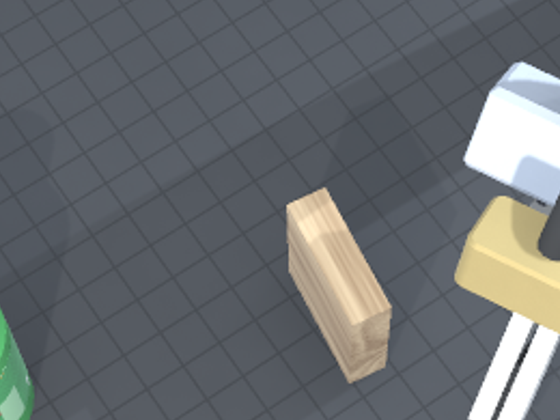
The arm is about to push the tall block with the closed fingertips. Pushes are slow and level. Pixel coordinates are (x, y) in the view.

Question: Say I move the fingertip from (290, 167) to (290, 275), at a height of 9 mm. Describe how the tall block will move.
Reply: It slides, and turns counterclockwise by about 20° (seen from above).
